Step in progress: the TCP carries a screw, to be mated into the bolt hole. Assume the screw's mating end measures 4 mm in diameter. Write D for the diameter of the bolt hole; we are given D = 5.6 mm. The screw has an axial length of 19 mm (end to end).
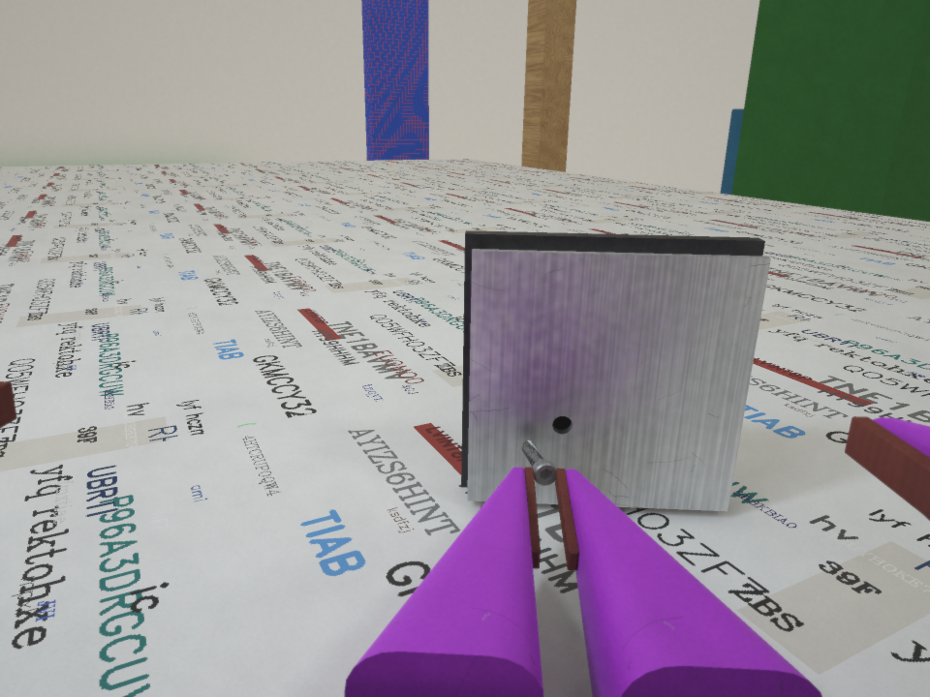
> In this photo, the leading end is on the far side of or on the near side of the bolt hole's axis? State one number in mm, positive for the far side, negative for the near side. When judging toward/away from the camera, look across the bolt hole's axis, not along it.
3.5
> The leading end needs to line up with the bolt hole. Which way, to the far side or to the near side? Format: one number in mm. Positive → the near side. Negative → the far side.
3.5
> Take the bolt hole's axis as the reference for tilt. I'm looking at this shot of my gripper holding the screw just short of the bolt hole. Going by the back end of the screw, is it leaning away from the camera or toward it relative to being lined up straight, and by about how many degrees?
Toward the camera, 4°
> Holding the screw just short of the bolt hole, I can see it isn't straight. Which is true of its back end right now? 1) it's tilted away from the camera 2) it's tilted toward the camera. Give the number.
2
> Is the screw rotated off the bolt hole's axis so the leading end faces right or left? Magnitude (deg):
12 degrees left
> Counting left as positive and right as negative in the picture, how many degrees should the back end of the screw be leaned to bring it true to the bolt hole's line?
12°
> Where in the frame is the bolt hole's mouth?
(562, 425)
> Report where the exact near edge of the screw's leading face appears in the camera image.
(526, 439)
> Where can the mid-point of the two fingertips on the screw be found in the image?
(544, 475)
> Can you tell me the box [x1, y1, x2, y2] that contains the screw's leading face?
[521, 439, 534, 453]
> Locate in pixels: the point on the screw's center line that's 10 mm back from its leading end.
(537, 460)
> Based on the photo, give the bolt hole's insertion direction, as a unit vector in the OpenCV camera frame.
[0.05, -0.33, 0.94]
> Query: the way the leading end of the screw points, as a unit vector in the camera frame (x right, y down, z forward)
[-0.15, -0.24, 0.96]
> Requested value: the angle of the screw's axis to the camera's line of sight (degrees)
26
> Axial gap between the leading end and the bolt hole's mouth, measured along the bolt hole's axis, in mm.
3.4 mm
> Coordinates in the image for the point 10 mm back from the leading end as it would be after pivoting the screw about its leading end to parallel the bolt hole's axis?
(529, 464)
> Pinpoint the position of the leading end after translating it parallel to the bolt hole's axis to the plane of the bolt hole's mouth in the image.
(527, 440)
